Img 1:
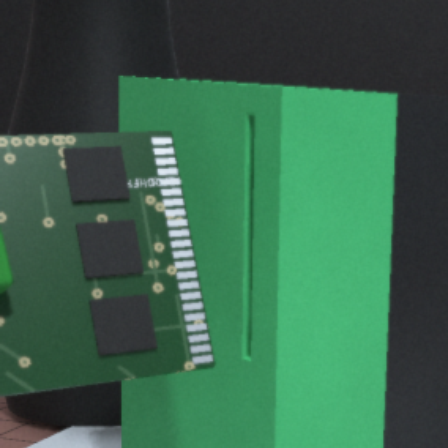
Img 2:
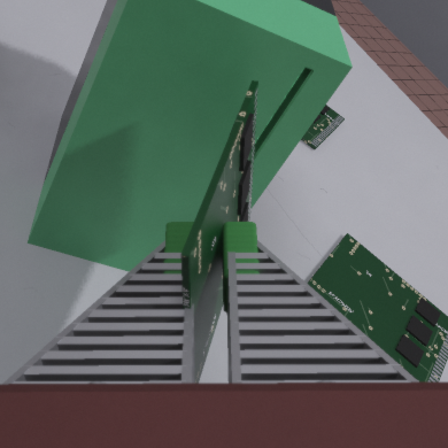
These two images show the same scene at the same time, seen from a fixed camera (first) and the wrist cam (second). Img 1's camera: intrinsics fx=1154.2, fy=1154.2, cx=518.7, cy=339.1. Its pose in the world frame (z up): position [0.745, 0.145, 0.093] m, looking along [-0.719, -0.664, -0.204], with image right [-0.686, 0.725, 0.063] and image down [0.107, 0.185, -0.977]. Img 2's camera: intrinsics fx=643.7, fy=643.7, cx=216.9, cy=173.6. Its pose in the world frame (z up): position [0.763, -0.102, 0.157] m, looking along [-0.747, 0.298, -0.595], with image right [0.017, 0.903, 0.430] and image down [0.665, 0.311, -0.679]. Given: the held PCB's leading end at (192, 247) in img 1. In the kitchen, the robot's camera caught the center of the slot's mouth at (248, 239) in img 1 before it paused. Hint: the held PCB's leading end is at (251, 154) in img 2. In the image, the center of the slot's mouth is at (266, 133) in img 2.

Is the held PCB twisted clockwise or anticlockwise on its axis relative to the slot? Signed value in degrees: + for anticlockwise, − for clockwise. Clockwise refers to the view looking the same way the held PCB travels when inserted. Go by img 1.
25

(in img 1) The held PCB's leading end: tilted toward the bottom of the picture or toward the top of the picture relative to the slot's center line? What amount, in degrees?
up, 2 degrees

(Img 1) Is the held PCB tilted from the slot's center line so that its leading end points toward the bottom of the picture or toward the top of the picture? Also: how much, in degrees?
up, 2 degrees

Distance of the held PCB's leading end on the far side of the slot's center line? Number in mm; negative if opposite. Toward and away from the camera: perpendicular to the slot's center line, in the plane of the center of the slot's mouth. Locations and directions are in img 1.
5

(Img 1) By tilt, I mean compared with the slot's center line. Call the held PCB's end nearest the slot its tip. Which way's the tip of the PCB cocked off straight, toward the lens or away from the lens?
Toward

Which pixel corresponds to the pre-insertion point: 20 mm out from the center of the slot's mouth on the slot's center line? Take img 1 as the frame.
(151, 243)

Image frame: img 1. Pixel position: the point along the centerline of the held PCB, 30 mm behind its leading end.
(19, 262)

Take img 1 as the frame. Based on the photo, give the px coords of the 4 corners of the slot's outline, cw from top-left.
(247, 115), (253, 116), (249, 357), (243, 355)

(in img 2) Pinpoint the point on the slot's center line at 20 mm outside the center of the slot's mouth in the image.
(272, 181)

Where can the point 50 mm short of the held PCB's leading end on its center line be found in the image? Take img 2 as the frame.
(202, 293)

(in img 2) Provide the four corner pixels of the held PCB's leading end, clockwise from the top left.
(252, 81), (258, 82), (250, 216), (245, 215)

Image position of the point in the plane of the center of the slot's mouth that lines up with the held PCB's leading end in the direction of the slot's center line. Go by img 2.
(249, 133)

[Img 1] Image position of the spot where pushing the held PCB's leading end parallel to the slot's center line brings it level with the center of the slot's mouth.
(235, 245)
